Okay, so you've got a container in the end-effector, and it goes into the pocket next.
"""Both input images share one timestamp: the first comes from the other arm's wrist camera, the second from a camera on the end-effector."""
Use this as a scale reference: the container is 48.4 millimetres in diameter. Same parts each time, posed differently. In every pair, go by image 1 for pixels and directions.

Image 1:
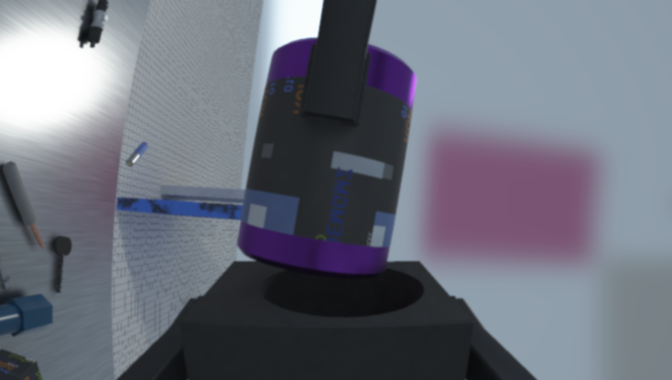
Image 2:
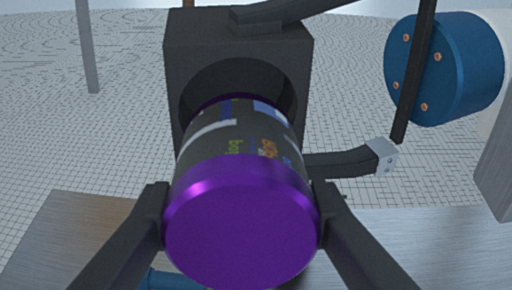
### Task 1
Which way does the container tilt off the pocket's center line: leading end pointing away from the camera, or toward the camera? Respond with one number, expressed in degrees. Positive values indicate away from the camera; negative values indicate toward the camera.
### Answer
-6
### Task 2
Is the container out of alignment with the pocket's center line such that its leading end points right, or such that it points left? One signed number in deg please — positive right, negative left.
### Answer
-10
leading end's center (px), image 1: (310, 261)

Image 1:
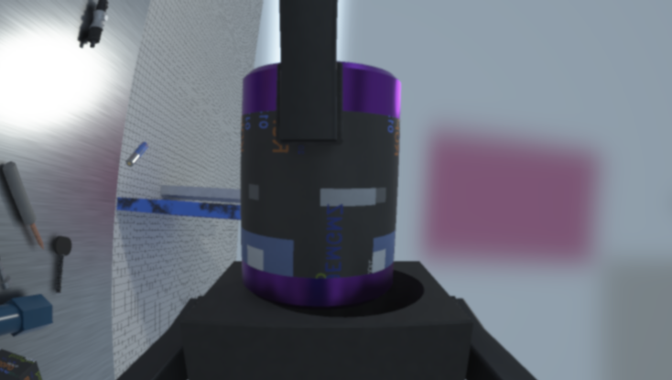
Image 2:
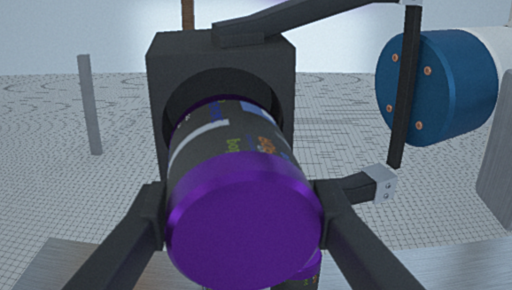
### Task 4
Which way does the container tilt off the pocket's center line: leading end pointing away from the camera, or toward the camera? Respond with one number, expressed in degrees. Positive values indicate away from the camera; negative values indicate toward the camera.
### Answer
1
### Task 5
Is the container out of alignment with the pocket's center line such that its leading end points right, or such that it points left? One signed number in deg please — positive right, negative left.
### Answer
-1
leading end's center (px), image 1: (317, 283)

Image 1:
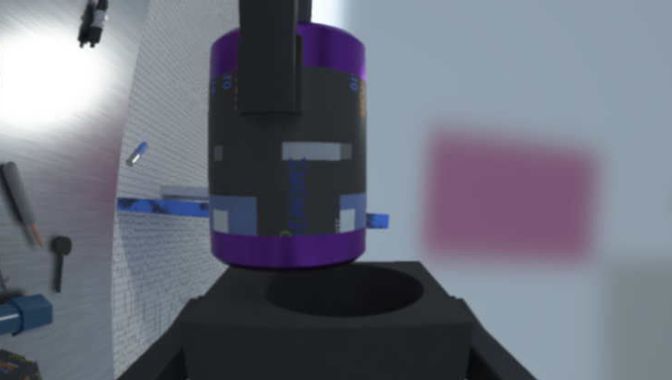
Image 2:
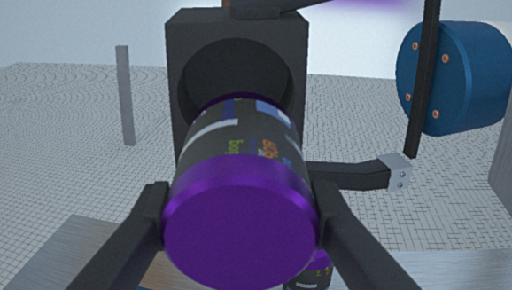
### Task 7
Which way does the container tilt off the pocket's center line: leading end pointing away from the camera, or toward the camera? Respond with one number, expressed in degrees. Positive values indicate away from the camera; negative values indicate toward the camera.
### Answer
-2
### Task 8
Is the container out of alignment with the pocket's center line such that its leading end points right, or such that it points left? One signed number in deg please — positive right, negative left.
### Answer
0
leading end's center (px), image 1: (288, 254)

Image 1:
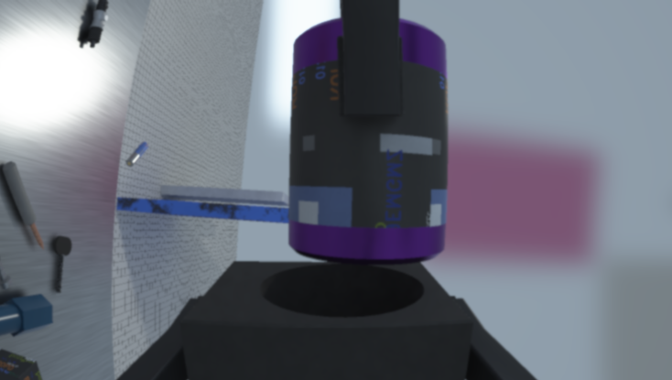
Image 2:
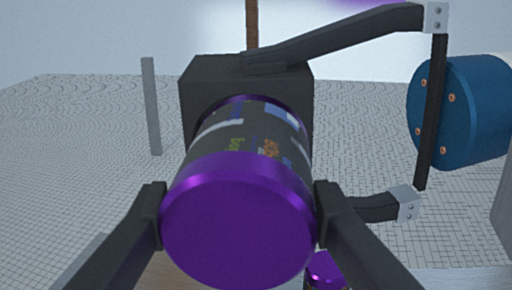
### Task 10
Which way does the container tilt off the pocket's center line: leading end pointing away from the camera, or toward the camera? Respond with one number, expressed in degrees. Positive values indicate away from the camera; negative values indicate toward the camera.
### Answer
-4
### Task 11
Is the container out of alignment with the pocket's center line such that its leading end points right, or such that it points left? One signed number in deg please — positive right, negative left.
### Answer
-1
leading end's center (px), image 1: (366, 250)

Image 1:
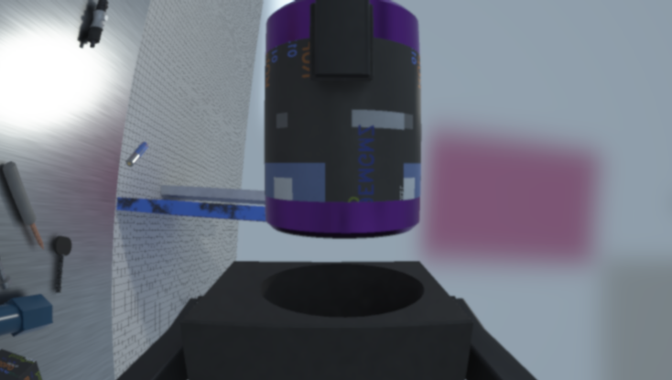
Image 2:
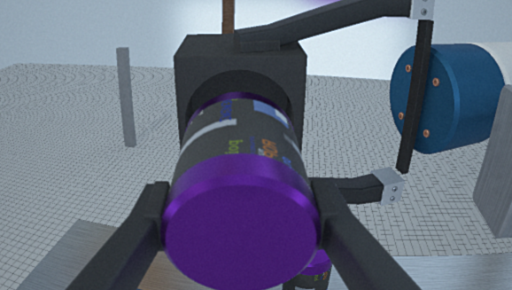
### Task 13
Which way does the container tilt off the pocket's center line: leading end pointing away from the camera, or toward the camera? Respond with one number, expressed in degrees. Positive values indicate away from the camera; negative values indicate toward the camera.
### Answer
0
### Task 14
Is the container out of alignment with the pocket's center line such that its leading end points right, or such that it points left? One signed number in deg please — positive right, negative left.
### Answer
0
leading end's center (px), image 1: (342, 224)

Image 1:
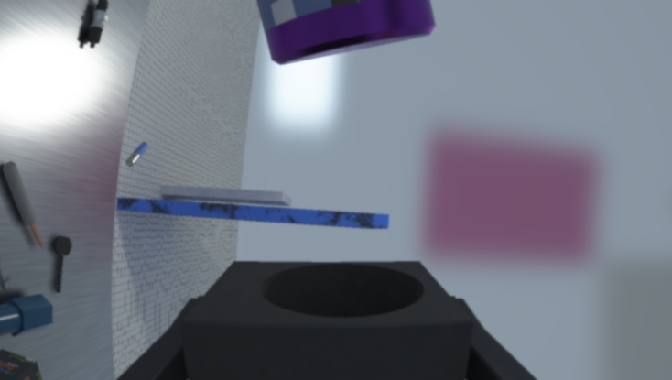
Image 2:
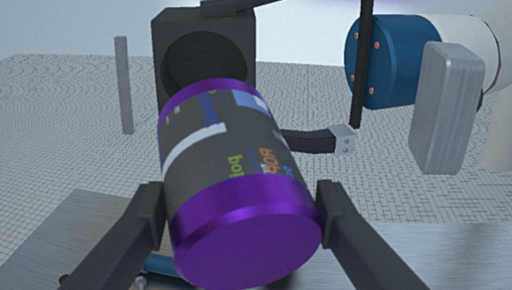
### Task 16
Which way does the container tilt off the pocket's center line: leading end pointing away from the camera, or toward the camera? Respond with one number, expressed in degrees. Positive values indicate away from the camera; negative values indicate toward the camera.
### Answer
14
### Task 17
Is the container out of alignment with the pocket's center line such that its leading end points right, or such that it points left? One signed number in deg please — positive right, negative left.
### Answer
12
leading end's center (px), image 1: (354, 48)
